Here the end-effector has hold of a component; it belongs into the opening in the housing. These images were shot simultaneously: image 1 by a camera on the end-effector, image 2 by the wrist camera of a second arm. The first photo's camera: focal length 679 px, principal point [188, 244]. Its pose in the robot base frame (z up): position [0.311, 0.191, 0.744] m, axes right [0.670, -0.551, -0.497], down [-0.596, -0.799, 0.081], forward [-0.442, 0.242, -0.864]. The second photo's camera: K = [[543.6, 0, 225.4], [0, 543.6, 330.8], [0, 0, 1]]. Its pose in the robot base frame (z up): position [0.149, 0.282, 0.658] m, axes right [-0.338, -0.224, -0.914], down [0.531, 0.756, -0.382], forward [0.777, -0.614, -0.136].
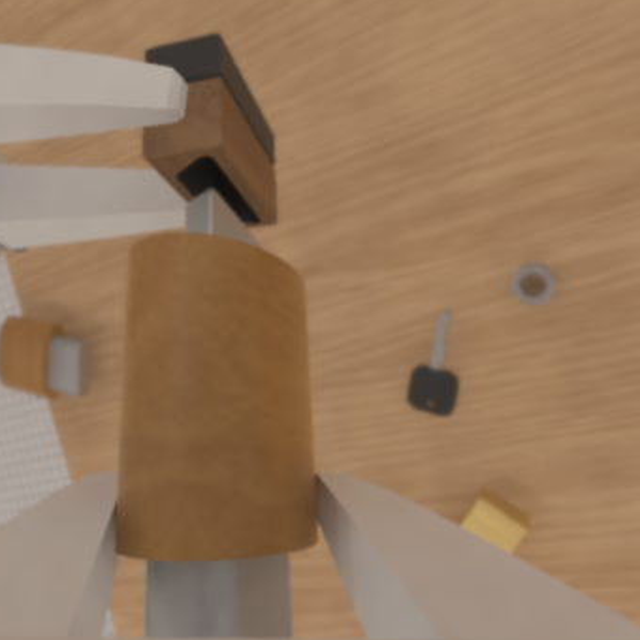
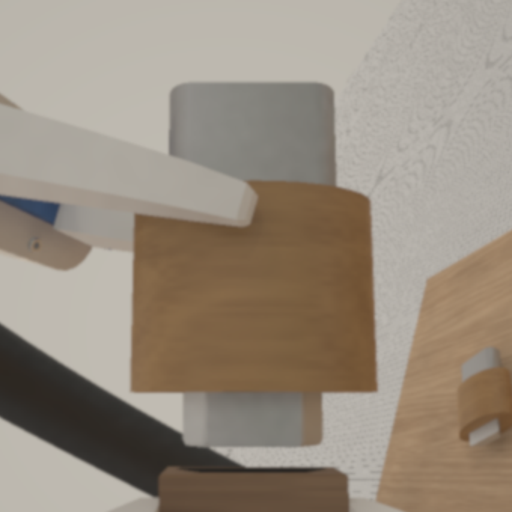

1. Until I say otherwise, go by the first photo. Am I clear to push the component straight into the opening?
Not yet. Shift the component 0.8 mm left. Then guide it straight in.
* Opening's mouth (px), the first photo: [217, 195]
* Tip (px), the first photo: [221, 221]
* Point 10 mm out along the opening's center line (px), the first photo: [218, 243]
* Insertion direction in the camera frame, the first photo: [0.01, -0.95, 0.33]
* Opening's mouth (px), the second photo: [252, 470]
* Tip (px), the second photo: [253, 445]
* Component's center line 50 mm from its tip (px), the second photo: [252, 237]
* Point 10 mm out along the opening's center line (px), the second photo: [251, 426]
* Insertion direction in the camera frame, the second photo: [0.00, 0.99, -0.13]
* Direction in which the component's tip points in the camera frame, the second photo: [0.00, 0.99, -0.13]
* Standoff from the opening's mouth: 5.4 mm
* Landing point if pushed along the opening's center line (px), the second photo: [253, 469]
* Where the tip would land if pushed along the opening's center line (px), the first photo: [221, 196]
